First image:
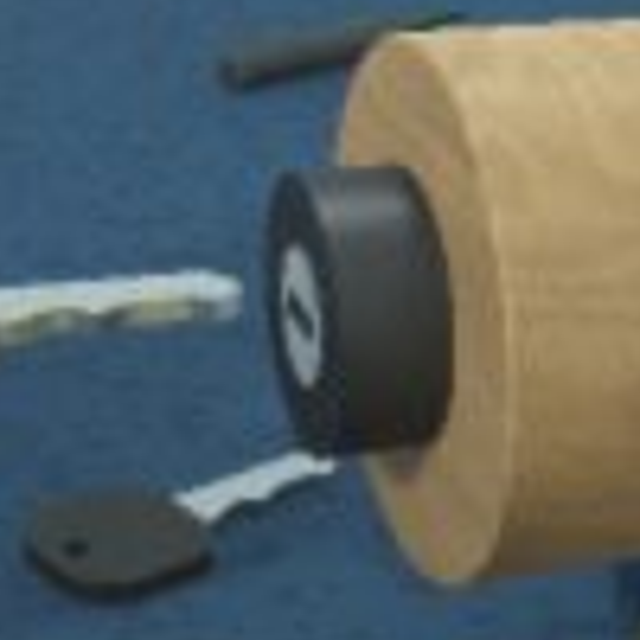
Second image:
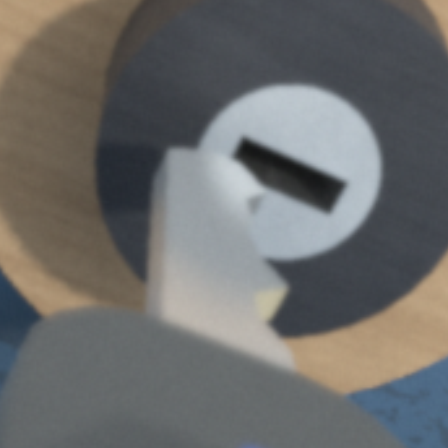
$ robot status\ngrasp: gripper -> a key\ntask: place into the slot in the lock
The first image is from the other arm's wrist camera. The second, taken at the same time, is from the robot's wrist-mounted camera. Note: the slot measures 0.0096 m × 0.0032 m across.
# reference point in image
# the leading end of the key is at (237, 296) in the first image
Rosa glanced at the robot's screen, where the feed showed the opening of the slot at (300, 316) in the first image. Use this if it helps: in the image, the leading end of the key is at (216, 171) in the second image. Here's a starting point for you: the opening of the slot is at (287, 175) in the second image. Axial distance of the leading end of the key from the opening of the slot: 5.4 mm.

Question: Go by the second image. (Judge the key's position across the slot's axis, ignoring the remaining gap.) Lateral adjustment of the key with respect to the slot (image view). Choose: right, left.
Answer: Right

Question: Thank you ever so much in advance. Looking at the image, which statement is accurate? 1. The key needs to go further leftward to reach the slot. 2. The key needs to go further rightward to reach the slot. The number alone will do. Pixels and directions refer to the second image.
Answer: 2

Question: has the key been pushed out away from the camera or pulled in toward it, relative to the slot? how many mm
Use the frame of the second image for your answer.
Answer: pulled in toward the camera, 3.5 mm

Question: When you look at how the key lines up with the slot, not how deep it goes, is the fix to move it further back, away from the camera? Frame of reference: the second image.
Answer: Yes

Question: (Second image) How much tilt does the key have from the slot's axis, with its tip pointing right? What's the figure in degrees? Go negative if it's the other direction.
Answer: 0

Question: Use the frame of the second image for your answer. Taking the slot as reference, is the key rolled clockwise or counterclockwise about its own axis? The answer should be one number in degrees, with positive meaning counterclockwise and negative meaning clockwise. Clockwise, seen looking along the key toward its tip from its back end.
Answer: -1
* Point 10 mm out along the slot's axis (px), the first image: (209, 325)
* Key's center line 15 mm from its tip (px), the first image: (102, 308)
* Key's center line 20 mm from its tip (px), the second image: (221, 309)
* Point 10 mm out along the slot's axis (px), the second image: (295, 234)
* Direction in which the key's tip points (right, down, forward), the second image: [-0.02, -0.62, 0.79]
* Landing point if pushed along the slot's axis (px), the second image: (215, 142)
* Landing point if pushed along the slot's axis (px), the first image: (285, 291)
